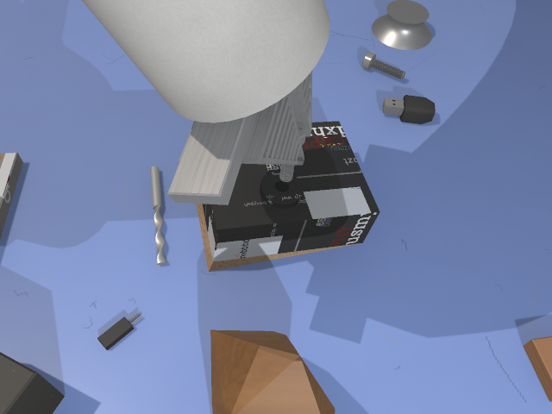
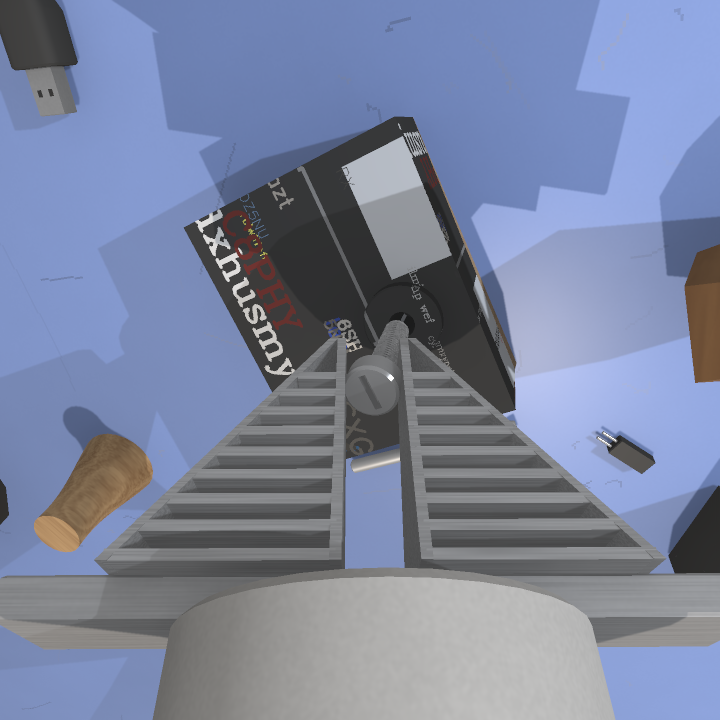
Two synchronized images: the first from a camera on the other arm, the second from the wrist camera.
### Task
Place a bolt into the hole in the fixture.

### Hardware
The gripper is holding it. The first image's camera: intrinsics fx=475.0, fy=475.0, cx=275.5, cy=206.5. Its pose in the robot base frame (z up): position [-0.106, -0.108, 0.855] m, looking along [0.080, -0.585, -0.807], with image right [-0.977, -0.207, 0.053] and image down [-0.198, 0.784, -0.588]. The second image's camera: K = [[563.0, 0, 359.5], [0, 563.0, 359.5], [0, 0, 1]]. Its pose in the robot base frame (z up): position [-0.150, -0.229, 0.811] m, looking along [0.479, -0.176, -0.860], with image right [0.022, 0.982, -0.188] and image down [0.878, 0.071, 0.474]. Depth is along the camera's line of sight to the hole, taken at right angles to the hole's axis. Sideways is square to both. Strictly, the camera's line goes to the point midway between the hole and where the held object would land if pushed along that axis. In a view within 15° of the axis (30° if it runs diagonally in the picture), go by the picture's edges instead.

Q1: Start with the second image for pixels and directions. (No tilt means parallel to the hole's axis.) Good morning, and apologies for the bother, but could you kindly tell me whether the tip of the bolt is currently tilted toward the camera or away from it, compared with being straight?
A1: Toward

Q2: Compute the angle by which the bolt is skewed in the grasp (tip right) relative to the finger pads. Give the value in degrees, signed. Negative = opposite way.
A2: 14

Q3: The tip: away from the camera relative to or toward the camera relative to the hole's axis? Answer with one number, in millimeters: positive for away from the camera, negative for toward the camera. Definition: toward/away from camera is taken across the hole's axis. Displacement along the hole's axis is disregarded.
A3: -0.7
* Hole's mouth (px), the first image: (282, 186)
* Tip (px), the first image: (286, 177)
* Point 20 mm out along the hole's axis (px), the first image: (290, 156)
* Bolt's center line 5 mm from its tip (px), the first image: (287, 169)
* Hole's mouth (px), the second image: (401, 324)
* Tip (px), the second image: (397, 330)
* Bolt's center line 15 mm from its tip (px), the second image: (384, 359)
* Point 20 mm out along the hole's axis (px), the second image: (386, 354)
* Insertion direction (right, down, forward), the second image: [0.24, -0.38, 0.89]
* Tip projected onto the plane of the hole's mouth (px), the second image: (401, 322)
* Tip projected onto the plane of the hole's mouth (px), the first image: (283, 186)

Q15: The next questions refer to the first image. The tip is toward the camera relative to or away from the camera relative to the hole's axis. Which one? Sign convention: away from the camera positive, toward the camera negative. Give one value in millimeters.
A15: 0.0
